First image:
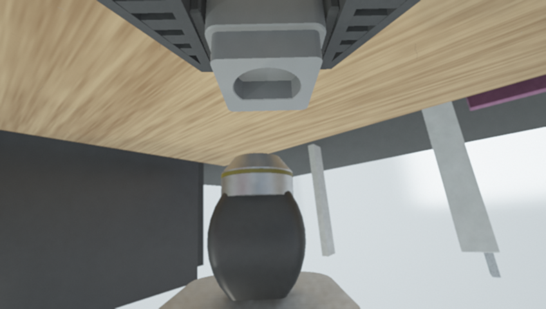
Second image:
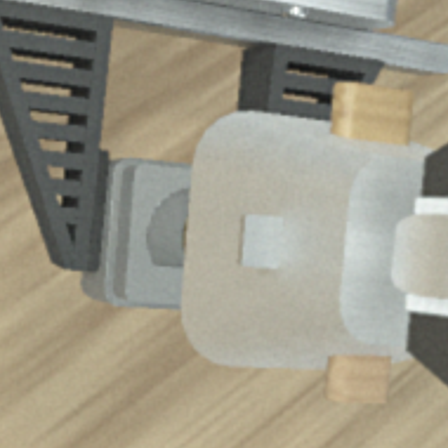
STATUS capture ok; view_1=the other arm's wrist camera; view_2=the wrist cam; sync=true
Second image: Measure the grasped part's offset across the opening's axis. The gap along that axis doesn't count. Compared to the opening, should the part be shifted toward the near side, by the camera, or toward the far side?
Toward the far side, 3.0 mm.
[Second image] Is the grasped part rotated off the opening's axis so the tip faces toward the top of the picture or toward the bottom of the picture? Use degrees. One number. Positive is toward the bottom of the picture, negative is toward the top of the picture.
-0.2
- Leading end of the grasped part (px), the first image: (257, 159)
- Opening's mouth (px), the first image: (267, 89)
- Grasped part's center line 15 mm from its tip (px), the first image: (258, 223)
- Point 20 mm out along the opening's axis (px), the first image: (269, 162)
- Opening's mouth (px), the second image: (193, 237)
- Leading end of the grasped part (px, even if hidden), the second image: (221, 238)
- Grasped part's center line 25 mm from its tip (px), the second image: (290, 243)
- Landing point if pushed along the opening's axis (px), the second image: (178, 234)
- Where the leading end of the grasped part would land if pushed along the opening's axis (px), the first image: (256, 89)
